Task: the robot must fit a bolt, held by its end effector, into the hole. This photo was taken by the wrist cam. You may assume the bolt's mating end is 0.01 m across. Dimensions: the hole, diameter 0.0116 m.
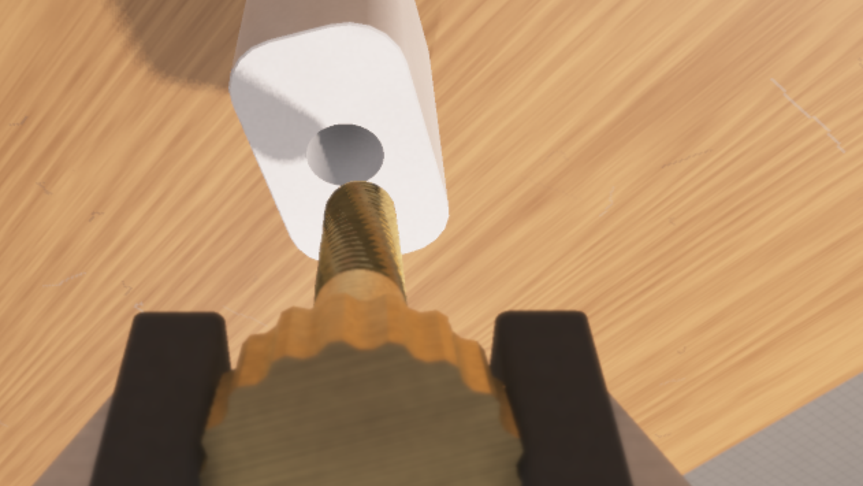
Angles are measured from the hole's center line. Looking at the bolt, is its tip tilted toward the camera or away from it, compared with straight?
away

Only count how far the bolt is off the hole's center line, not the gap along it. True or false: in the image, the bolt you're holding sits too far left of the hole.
False
